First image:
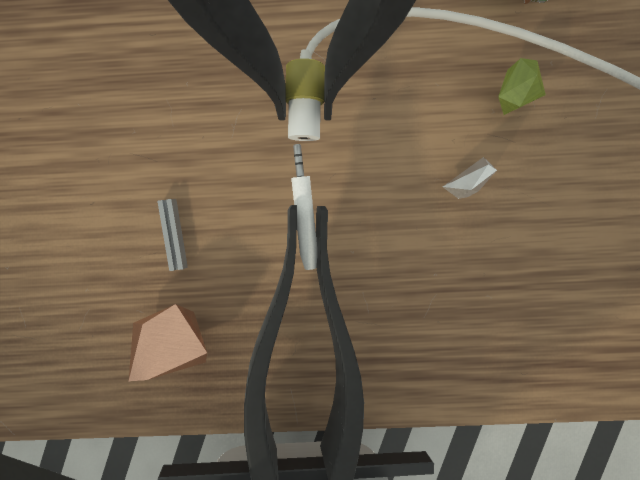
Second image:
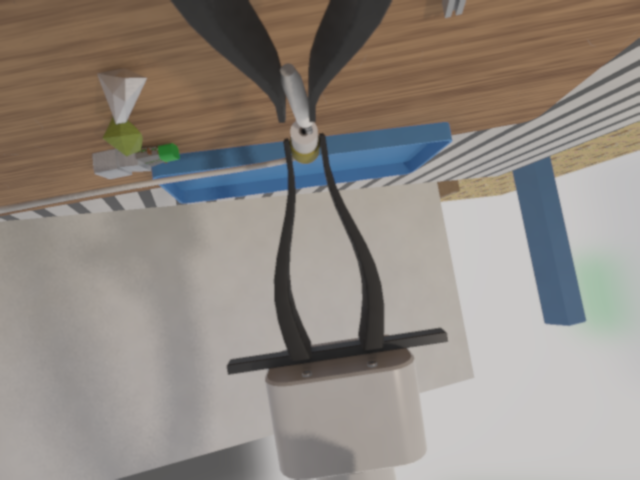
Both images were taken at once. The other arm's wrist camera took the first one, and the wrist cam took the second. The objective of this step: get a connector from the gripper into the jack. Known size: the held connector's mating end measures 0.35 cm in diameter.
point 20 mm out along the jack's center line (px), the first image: (302, 184)
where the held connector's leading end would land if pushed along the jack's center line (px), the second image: (310, 133)
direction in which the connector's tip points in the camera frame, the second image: [0.14, 0.15, 0.98]
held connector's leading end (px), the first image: (296, 144)
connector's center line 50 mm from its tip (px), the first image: (309, 257)
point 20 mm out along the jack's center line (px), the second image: (302, 115)
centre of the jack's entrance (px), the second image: (304, 131)

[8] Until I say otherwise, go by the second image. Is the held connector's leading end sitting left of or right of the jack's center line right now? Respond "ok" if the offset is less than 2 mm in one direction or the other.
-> right
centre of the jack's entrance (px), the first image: (303, 138)

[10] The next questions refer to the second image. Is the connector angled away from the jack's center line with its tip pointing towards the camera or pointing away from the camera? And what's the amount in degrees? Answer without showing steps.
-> towards, 4°
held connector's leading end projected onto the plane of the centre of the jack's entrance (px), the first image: (297, 137)
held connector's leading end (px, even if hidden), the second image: (310, 131)

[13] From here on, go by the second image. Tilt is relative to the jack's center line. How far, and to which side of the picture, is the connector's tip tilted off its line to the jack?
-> 8° to the right

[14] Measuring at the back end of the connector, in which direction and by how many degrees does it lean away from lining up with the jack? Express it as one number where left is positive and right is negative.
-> +8°
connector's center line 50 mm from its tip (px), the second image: (290, 77)
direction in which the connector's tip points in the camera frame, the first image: [-0.11, -0.98, -0.14]

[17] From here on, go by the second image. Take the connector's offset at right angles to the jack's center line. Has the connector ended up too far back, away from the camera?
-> No

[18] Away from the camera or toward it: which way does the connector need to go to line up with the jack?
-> away
